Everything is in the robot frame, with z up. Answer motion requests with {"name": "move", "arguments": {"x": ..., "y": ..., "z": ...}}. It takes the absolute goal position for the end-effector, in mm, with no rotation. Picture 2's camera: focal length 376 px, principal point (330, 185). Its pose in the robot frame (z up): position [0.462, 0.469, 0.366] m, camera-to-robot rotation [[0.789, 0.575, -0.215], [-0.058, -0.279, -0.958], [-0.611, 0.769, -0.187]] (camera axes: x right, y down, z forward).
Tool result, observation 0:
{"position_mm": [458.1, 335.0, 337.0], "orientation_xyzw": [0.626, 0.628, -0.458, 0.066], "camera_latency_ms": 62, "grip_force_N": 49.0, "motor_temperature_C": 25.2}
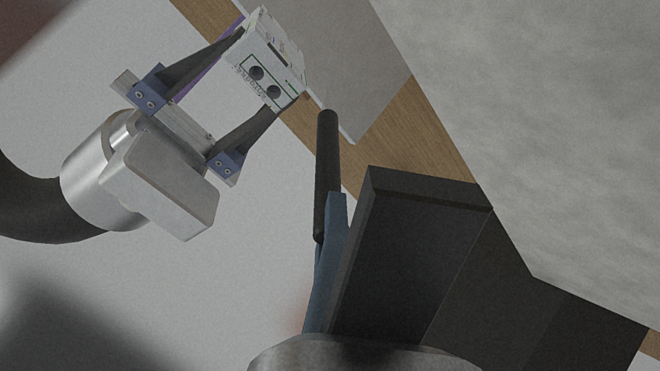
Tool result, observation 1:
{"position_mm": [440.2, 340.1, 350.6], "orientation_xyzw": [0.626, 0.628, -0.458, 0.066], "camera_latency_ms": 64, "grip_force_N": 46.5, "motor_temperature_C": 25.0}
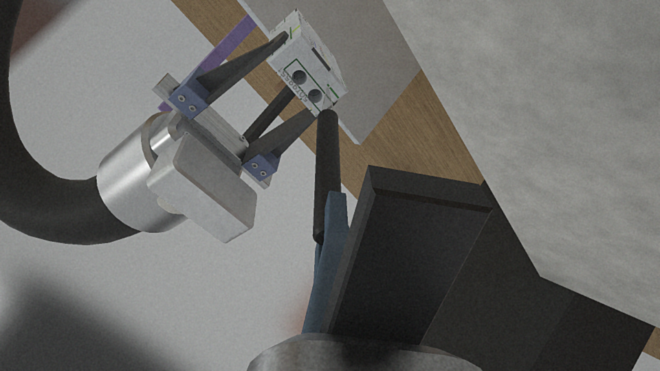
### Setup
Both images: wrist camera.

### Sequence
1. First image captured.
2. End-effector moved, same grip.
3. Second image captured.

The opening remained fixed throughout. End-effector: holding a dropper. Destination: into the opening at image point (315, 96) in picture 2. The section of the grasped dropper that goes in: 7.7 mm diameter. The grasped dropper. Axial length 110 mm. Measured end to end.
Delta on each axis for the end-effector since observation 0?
[-17.9, 5.1, 13.6]

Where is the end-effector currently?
[440.2, 340.1, 350.6]

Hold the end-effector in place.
{"name": "move", "arguments": {"x": 440.2, "y": 340.1, "z": 350.6}}
